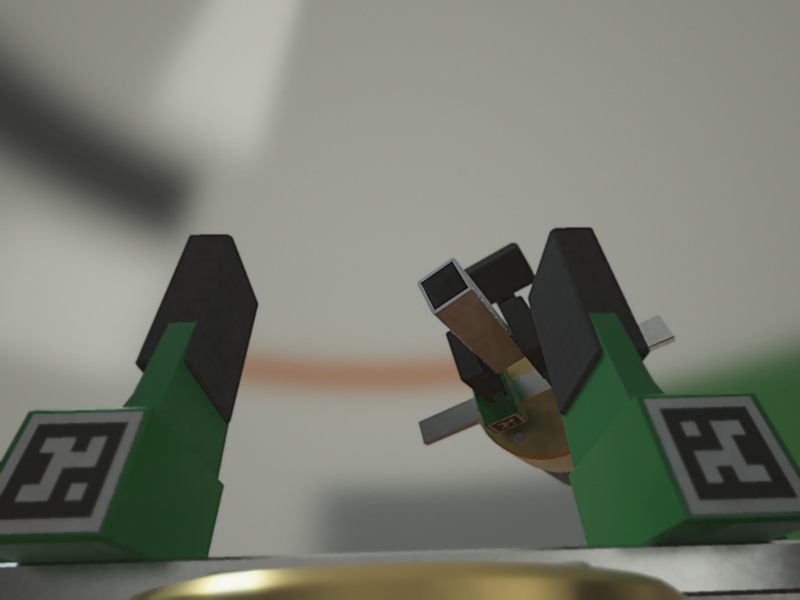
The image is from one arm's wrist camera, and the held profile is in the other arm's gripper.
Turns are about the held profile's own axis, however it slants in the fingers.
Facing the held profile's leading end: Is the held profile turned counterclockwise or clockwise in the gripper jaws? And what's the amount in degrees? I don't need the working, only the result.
Counterclockwise, 8°
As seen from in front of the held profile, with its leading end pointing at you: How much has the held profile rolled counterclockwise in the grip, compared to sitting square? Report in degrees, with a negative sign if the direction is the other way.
8
